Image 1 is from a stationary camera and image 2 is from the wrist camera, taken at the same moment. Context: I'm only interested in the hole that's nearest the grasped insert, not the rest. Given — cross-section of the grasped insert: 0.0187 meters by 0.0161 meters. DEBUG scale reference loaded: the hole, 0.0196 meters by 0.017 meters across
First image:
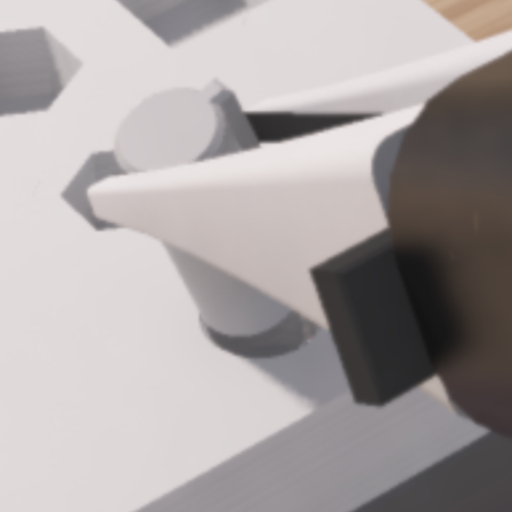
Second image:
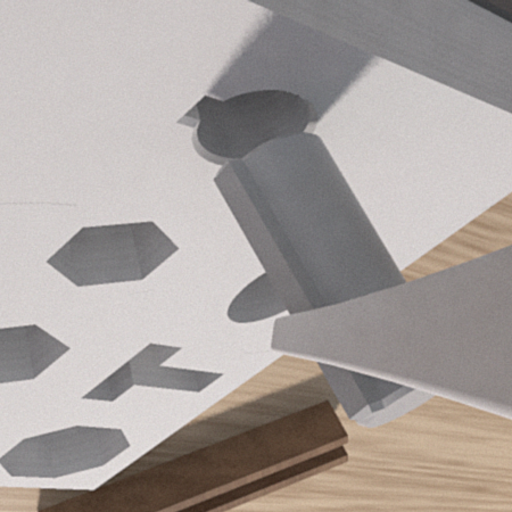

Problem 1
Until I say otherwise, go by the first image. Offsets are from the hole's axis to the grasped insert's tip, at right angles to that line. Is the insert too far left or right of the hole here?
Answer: left
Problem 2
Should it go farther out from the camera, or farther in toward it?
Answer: Farther out from the camera, 0.7 mm.
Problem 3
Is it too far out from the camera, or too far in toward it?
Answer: Too far in toward the camera, 0.7 mm.
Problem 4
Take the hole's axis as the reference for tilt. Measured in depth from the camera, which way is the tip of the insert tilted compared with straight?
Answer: Away from the camera
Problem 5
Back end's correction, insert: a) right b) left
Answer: a
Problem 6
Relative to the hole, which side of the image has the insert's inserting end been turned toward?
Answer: Right
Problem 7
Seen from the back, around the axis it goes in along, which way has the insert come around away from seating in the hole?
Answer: Counterclockwise
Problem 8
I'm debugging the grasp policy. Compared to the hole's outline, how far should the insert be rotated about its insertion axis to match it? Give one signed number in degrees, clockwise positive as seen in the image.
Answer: 5°
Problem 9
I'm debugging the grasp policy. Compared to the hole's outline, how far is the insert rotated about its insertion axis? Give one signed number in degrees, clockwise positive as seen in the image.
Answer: -5°
